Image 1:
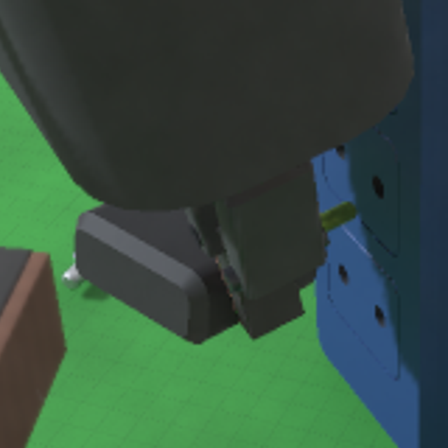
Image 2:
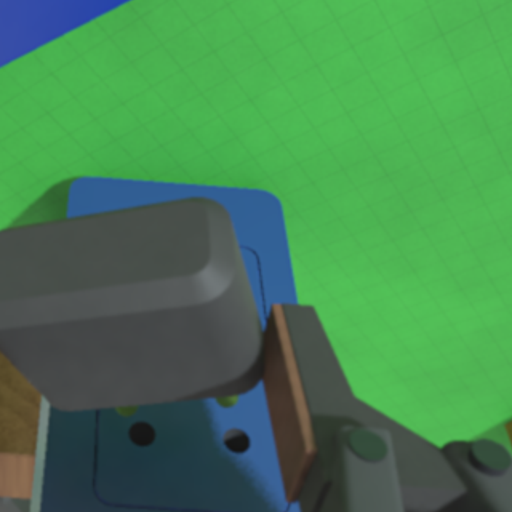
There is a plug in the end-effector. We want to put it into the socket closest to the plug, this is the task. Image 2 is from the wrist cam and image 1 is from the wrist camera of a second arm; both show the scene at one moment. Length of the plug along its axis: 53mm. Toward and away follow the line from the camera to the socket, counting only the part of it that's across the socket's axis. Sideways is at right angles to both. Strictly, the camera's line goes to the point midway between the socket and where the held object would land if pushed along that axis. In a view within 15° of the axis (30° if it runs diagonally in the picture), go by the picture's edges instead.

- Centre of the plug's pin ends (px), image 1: [318, 193]
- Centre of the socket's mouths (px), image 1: [358, 167]
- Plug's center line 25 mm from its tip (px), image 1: [236, 231]
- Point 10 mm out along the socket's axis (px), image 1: [318, 178]
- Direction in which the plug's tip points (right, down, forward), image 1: [0.58, -0.32, 0.75]
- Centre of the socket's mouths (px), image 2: [189, 437]
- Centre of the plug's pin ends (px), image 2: [176, 402]
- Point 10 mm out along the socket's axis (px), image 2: [197, 413]
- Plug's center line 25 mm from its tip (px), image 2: [142, 345]
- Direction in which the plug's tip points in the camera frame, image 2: [0.31, 0.54, 0.78]
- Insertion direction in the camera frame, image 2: [-0.06, 0.65, 0.75]
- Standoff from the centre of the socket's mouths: 12.2 mm
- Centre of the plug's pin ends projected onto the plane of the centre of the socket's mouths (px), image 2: [167, 432]
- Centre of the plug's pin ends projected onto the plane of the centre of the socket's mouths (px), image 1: [367, 178]

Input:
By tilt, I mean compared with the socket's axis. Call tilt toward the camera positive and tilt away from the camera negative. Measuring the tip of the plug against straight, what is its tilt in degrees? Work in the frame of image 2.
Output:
-13.9°

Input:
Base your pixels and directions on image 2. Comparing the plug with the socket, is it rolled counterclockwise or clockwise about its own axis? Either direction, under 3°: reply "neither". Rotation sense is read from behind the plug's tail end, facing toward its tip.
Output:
neither

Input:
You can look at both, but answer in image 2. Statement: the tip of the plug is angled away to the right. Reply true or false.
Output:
true

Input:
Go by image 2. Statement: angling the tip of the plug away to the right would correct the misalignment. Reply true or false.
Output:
false

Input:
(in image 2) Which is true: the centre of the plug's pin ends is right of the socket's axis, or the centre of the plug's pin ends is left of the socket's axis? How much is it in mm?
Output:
4.3 mm left

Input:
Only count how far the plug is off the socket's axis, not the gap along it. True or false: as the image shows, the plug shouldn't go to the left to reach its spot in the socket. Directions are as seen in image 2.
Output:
True

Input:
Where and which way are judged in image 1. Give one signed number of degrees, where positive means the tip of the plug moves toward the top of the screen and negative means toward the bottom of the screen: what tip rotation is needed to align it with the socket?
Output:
-6.4
